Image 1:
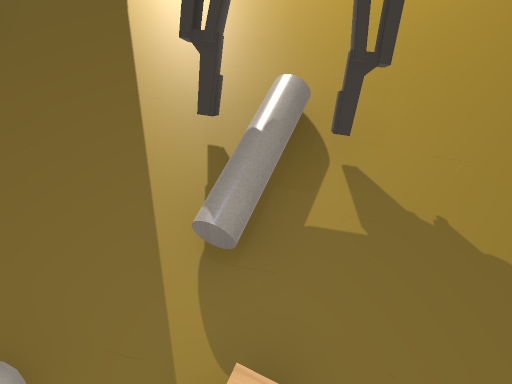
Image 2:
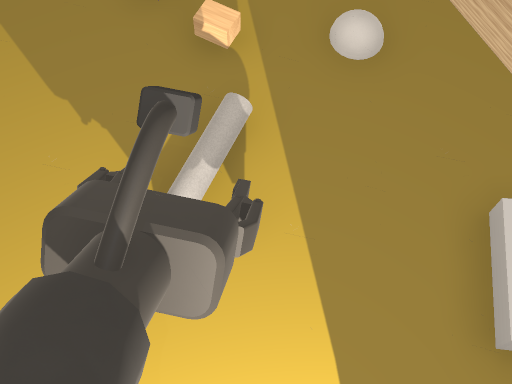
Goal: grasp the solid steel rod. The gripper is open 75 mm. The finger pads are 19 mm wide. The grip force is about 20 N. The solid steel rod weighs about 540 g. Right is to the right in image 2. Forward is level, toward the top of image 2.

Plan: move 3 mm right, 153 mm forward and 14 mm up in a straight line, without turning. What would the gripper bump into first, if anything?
The solid steel rod
